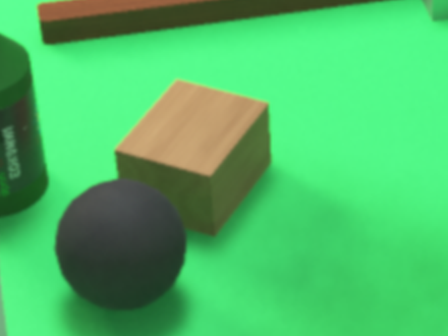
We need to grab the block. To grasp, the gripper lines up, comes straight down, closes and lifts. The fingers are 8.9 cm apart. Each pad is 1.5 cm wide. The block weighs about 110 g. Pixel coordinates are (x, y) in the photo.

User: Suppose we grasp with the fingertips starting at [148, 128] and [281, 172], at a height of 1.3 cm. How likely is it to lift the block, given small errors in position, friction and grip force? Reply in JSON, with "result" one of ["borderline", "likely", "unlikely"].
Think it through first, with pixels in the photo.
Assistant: Way in: clear.
The fingers overlap it by 3.0 cm from their tips.
Width at the pads: 5.9 cm
Once gripped, the pads press on it head-on.
Weight: about 110 g
Center of mass: [195, 156], 1.8 cm horizontally from the middle of where it's gripped
The pads can hold that.
Answer: {"result": "likely"}
